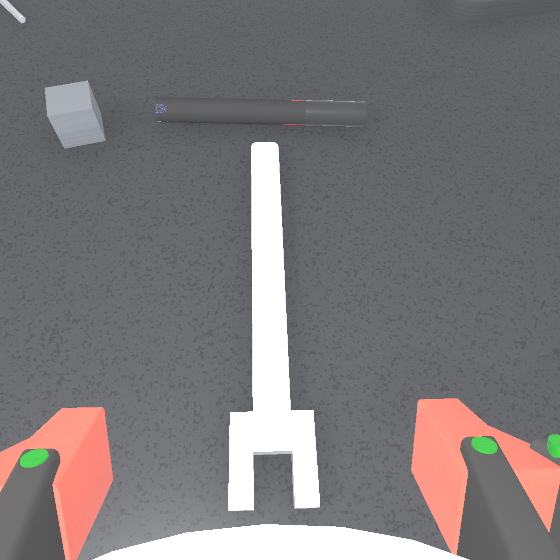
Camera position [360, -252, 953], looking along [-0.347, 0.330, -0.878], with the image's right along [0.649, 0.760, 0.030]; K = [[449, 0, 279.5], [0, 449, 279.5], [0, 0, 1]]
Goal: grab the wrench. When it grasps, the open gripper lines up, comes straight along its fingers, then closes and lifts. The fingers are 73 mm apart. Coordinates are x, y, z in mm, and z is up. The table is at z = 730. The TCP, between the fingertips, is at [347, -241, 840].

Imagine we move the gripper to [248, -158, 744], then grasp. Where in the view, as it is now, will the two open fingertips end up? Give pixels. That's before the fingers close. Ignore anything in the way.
[201, 229] and [330, 228]

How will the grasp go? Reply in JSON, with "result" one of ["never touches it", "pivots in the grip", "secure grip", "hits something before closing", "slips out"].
{"result": "secure grip"}
